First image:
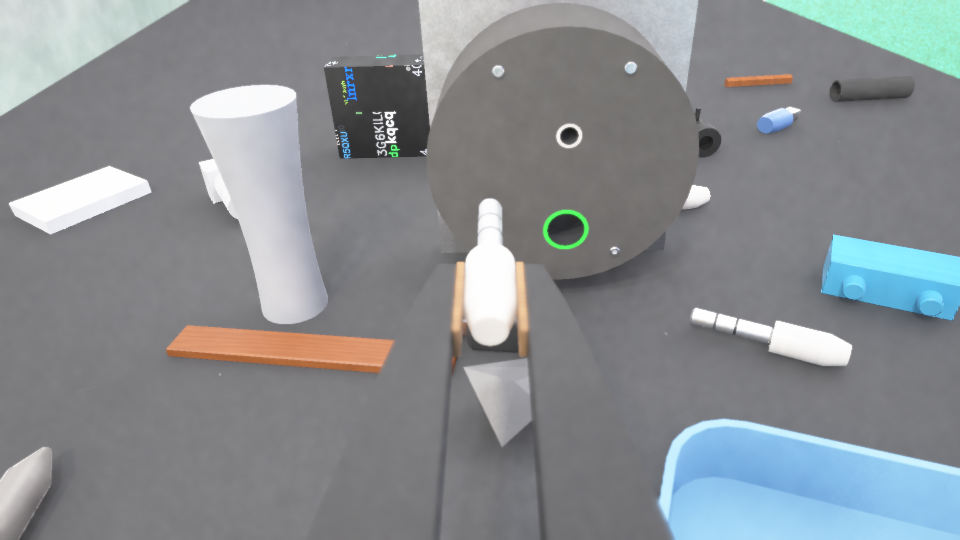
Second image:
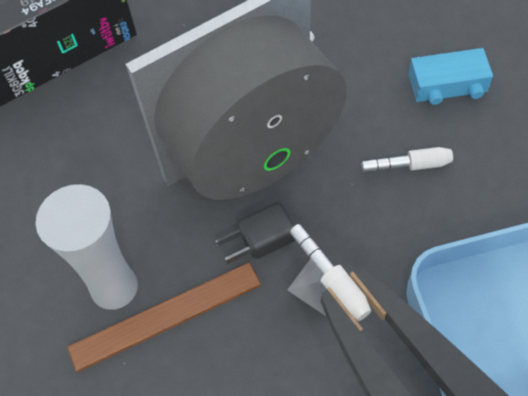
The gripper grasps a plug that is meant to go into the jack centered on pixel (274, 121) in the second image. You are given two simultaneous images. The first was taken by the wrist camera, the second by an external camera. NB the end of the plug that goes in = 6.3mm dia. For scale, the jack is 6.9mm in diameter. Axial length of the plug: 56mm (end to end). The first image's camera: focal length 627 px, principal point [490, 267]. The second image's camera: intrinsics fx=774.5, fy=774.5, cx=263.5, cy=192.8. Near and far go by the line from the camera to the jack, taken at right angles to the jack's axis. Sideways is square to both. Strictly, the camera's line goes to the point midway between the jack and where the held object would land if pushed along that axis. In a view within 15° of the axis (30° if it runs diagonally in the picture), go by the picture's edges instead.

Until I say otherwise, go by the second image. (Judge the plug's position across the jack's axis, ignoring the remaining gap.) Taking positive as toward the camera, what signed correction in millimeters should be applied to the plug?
-10.2 mm
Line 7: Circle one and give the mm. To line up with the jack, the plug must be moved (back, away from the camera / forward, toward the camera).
Back, away from the camera, 10.2 mm
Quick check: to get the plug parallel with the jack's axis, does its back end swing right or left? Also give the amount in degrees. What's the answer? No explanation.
Left, 1°
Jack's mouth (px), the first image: [569, 135]
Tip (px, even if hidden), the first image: [490, 207]
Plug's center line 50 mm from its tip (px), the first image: [490, 314]
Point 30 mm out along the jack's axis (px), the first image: [576, 170]
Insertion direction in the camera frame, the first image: [0.03, -0.55, 0.84]
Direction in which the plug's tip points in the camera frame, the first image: [0.00, -0.55, 0.84]
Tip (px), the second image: [294, 227]
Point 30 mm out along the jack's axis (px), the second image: [306, 161]
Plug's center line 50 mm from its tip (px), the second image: [356, 306]
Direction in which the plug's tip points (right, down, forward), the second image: [-0.56, -0.71, 0.42]
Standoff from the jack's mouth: 5.95 cm
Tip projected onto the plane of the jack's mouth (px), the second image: [231, 143]
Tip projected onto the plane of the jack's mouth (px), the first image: [494, 130]
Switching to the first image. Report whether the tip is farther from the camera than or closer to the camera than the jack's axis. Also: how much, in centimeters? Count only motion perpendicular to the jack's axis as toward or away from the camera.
Closer, 0.46 cm
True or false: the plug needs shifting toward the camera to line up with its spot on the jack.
False
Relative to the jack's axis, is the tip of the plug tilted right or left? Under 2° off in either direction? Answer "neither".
neither
